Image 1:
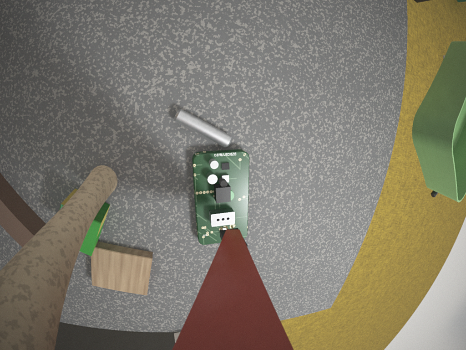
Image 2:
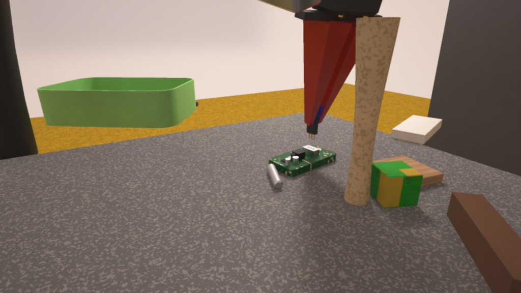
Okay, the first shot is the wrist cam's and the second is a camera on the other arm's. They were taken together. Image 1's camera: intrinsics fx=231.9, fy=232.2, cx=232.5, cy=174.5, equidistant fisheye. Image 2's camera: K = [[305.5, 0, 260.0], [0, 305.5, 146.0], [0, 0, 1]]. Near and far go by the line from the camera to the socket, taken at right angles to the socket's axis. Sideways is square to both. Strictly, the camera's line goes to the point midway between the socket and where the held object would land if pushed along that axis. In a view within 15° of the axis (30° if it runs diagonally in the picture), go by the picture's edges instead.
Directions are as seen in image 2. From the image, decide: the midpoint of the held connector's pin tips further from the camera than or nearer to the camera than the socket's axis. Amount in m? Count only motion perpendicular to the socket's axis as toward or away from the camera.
0.000 m
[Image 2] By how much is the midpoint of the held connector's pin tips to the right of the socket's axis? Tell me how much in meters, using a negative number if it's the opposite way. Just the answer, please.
0.000
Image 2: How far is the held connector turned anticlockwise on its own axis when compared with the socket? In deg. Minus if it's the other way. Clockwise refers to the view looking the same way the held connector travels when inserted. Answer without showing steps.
0
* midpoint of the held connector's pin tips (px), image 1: [226, 226]
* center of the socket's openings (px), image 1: [223, 219]
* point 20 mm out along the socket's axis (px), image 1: [230, 234]
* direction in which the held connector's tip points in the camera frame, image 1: [-0.26, -0.31, 0.91]
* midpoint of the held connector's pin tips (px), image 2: [311, 139]
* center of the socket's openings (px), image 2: [311, 148]
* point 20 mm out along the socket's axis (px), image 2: [312, 130]
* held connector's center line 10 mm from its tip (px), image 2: [312, 129]
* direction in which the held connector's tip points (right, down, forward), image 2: [0.00, 0.94, 0.34]
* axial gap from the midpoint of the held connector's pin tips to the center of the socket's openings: 0.010 m
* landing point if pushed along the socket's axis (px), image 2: [311, 148]
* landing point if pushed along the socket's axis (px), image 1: [222, 219]
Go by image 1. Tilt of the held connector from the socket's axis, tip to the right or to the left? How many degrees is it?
Unclear from this view: probably between 28° left and 5° right. I'd look again from closer, or from another side.
